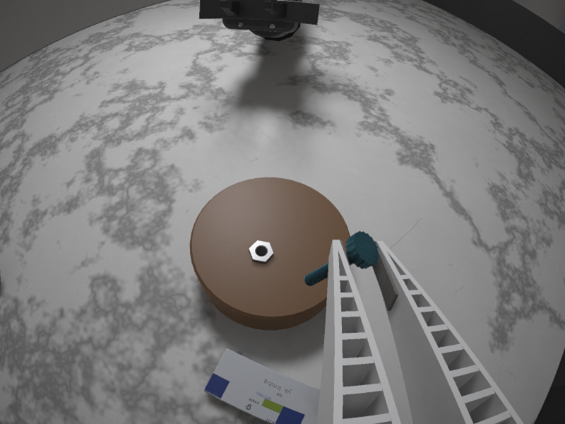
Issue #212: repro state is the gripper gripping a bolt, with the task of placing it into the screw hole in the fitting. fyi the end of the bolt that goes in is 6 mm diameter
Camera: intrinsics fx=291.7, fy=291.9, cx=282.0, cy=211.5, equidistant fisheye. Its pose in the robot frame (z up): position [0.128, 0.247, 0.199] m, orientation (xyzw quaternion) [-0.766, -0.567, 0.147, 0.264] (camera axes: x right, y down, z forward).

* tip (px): (308, 280)
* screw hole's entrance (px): (261, 250)
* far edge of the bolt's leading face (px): (309, 275)
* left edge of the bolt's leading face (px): (303, 278)
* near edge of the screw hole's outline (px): (260, 255)
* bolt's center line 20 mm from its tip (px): (336, 265)
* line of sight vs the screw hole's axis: 27°
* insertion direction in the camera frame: [-0.07, 0.57, 0.82]
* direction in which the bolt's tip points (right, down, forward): [-0.53, 0.49, 0.69]
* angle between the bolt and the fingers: 71°
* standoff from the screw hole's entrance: 35.5 mm
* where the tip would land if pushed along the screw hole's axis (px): (299, 302)
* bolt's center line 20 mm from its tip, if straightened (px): (316, 263)
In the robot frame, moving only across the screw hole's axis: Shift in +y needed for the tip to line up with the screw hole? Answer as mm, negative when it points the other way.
-11.5
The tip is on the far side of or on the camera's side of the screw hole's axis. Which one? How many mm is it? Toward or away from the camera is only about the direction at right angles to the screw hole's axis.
29.6 mm to the camera's side
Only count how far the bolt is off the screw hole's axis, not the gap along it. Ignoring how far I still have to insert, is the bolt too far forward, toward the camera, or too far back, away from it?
It's too far forward.
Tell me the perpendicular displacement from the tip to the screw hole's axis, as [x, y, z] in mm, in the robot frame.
[-39.1, -11.5, 0.0]
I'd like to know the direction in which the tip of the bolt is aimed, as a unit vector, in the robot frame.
[-0.14, -0.44, -0.89]
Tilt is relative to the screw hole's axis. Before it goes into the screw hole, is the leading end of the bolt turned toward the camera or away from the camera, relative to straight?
toward
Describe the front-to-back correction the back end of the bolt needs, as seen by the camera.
Leaning toward the camera
